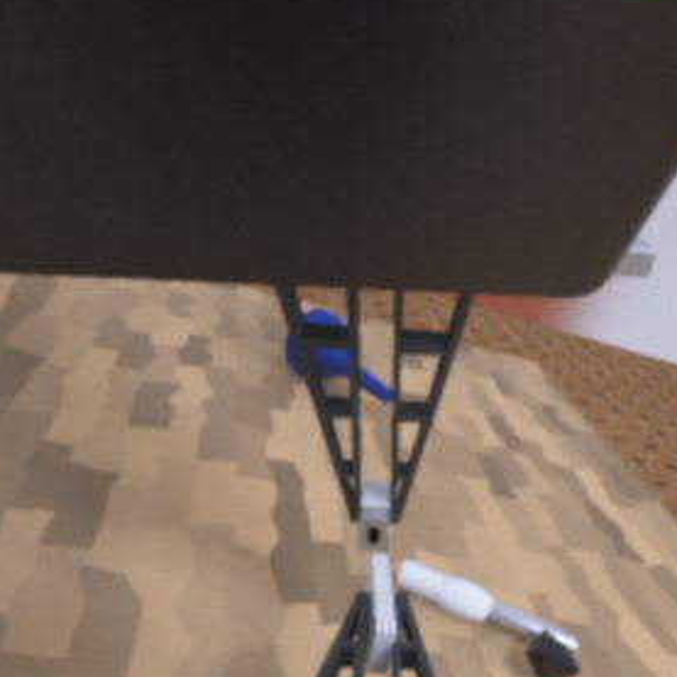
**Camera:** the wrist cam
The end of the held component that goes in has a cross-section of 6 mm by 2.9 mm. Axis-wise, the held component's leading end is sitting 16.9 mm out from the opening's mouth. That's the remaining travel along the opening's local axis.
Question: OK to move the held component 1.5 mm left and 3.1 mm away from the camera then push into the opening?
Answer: Not yet. Swing the held component's tail end 4 degrees left and 8 degrees away from the camera, pivoting on its tip. Twist it 10 degrees counterclockwise, as seen from its tail end. Then make that move, and slide it straight in.
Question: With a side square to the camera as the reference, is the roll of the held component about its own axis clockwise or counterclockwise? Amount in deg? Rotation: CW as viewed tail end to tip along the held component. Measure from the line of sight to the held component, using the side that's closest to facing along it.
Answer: Unclear from this view: somewhere between 33 degrees clockwise and 3 degrees counterclockwise. A closer look or another angle would help.
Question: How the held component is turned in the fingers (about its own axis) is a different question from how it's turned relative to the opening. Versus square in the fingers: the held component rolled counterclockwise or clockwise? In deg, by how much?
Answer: Unclear from this view: probably between 39 degrees clockwise and 3 degrees clockwise. A closer look or another angle would help.
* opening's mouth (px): [373, 535]
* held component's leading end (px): [376, 561]
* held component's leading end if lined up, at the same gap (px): [370, 569]
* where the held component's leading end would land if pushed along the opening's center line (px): [379, 527]
